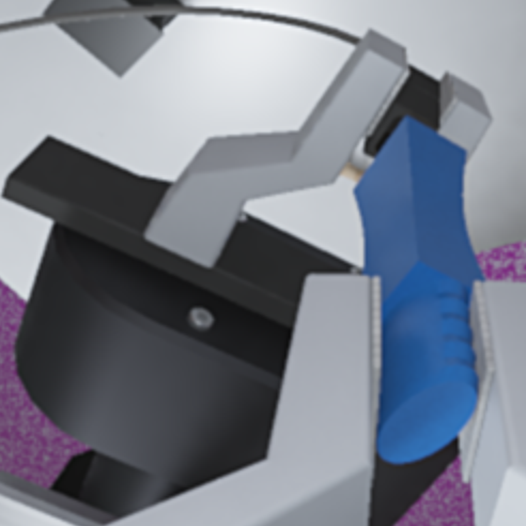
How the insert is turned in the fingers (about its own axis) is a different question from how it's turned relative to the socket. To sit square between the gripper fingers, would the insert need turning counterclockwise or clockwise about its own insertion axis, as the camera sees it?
Counterclockwise
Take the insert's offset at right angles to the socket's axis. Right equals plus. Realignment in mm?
-1.0 mm
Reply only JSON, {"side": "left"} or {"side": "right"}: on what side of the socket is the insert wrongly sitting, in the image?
{"side": "right"}
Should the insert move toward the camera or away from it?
away
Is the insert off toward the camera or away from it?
toward
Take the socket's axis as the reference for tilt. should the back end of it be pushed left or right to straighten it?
left
